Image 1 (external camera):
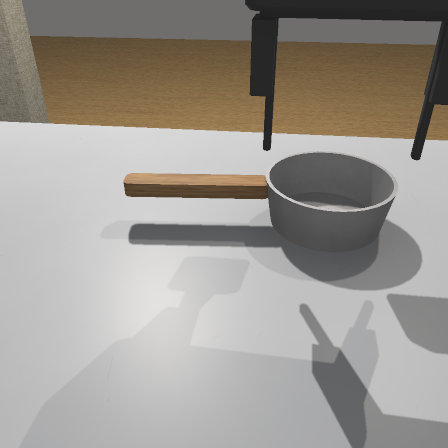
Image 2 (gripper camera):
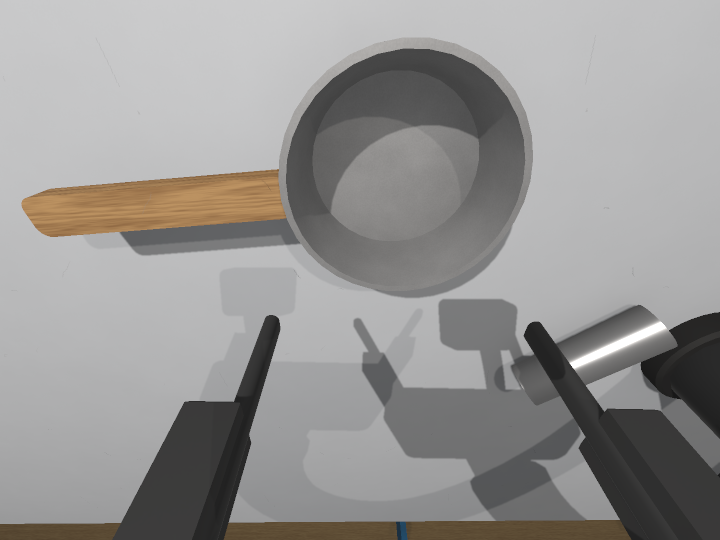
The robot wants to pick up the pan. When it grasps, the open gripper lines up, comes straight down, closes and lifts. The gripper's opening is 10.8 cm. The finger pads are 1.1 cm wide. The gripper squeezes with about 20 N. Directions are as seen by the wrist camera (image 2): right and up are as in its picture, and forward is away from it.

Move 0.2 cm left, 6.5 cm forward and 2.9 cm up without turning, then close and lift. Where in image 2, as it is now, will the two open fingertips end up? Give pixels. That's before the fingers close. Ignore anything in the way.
[302, 261] and [469, 265]

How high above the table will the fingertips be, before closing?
2.2 cm

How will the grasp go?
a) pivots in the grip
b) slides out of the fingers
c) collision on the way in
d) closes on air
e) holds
b
